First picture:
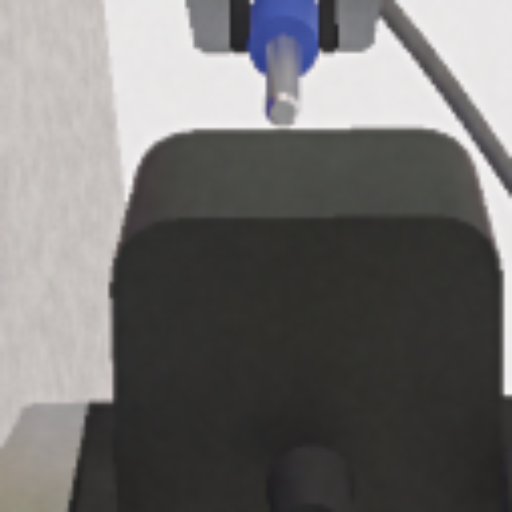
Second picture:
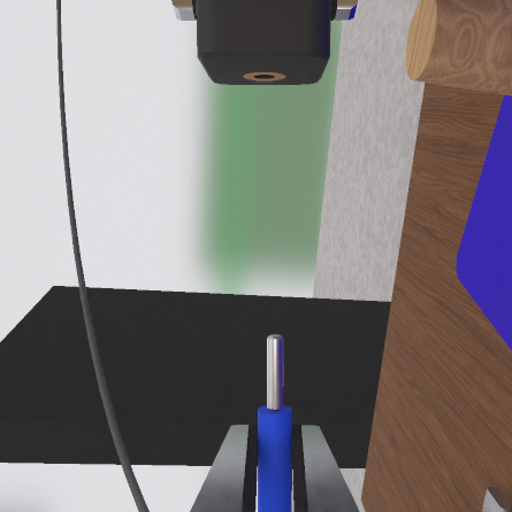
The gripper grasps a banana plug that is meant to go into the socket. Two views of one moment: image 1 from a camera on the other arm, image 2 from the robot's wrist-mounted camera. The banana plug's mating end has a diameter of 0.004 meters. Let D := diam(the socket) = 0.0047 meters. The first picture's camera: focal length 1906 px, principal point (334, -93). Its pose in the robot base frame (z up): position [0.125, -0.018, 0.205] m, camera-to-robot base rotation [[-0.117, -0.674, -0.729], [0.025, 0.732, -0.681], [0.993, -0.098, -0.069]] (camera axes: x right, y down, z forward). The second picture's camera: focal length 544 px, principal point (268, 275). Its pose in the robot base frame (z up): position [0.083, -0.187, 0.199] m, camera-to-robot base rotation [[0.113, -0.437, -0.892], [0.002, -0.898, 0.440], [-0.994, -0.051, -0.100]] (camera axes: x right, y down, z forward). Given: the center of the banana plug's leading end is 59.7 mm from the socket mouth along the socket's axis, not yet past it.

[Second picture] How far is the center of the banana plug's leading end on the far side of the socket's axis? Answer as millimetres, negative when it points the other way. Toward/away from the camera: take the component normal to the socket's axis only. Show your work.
The second picture: tip at (275, 335), socket at (264, 76)
The first picture: tip at (282, 112), socket at (309, 363)
Let g be the gap along the axis, d the offset away from the second picture's camera, and s the offset to the right in the second picture
s ≈ 2.6 mm
In the second picture it looks 58.4 mm out along the axis: 0.98 g + 0.19 d = 58.4
In the first picture it looks 26.4 mm out along the axis: 0.43 g - 0.9 d - 0.01 s = 26.4
Solving: g = 59.7 mm, d = -0.8 mm
Answer: -0.8
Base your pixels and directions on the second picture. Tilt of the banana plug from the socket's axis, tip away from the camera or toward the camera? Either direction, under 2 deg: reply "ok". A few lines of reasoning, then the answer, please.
If it were straight, the banana plug would be seen about 105° from end-on
It's seen about 99° from end-on
Its tail end leans 105 - 99 = 6° toward the camera, so its tip points away from the camera
Answer: away
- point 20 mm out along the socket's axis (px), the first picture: (308, 263)
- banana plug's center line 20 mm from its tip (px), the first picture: (283, 42)
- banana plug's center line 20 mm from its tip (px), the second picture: (274, 417)
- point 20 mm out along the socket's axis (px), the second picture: (264, 167)
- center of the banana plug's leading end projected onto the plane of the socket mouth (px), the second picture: (275, 75)
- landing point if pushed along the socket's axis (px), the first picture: (276, 352)
